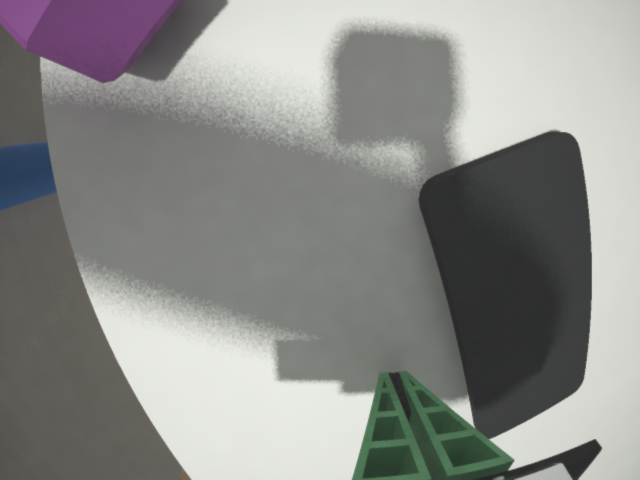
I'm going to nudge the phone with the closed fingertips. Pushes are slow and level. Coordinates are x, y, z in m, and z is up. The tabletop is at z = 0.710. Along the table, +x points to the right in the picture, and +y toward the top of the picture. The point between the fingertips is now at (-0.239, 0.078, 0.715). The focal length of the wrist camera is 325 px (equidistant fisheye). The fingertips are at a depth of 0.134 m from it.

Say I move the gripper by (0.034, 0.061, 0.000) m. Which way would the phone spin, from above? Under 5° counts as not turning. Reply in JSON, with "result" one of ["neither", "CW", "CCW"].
{"result": "CW"}

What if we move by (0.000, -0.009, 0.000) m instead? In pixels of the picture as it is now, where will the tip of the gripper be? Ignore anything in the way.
(389, 392)

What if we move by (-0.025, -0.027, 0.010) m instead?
(336, 435)

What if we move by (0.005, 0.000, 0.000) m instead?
(403, 377)

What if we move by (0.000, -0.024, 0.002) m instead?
(386, 416)

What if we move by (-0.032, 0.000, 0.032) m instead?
(322, 437)
